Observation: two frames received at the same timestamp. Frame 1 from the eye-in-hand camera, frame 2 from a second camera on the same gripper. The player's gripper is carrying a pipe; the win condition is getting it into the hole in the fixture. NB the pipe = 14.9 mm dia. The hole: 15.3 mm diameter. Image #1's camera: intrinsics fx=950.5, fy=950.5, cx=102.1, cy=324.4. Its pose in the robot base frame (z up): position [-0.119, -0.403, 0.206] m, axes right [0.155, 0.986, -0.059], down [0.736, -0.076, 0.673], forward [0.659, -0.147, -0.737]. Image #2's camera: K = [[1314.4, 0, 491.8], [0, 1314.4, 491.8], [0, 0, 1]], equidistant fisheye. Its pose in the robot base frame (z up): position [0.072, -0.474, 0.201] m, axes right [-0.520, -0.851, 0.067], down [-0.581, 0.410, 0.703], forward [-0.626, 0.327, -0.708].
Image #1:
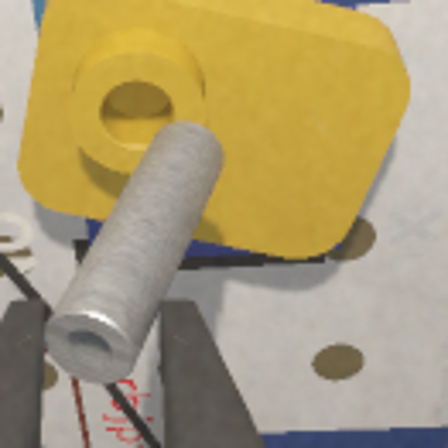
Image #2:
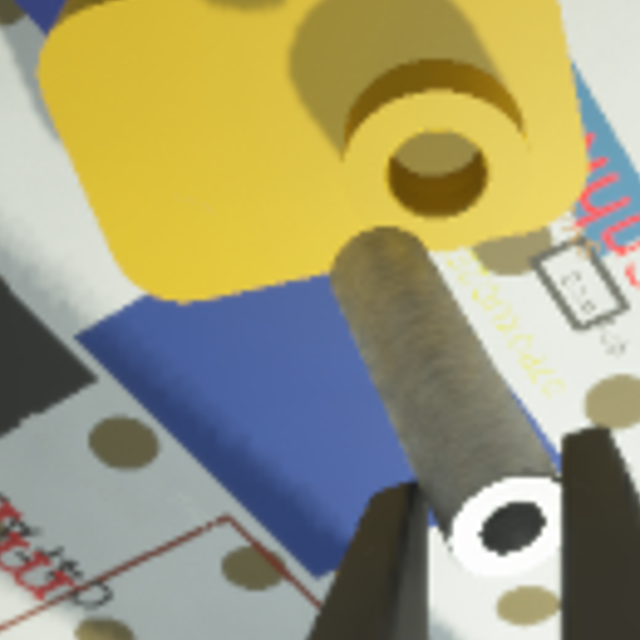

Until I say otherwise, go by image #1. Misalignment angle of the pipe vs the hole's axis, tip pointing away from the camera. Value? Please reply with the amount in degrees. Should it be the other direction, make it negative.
1
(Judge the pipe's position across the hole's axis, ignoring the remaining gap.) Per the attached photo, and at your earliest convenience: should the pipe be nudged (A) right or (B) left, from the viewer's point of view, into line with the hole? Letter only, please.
B
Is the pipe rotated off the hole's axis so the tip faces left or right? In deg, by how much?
right, 15°
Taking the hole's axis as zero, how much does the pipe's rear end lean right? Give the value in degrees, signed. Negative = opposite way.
-15
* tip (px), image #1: (186, 155)
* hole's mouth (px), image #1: (136, 115)
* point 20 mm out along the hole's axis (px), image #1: (133, 168)
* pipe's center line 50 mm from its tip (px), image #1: (106, 314)
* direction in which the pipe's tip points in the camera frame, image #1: [0.32, -0.63, 0.71]
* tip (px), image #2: (380, 272)
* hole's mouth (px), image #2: (436, 174)
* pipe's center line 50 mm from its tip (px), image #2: (487, 480)
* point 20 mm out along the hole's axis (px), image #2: (441, 247)
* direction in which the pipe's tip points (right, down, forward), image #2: [-0.31, -0.61, 0.73]
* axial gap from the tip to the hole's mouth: 17.5 mm
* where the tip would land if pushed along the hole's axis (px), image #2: (380, 207)
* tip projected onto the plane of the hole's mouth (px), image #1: (186, 110)
